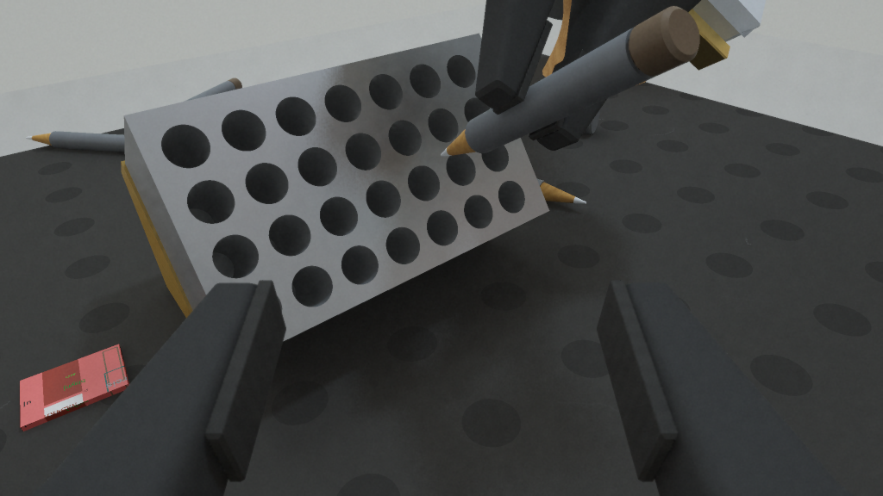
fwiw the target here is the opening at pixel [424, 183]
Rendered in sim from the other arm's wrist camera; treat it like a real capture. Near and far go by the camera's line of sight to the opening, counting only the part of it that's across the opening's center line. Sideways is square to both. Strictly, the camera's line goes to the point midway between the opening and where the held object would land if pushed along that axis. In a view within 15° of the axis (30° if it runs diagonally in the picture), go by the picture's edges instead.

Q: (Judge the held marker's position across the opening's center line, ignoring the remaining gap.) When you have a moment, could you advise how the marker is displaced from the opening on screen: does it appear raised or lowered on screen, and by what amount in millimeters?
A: Raised, 6 mm

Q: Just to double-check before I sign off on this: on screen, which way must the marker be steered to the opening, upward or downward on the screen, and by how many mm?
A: Downward, 6 mm

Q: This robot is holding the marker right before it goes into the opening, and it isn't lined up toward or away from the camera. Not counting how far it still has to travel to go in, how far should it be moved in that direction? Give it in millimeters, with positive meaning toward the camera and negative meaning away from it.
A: +7 mm

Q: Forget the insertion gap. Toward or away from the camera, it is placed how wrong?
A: Too far away from the camera
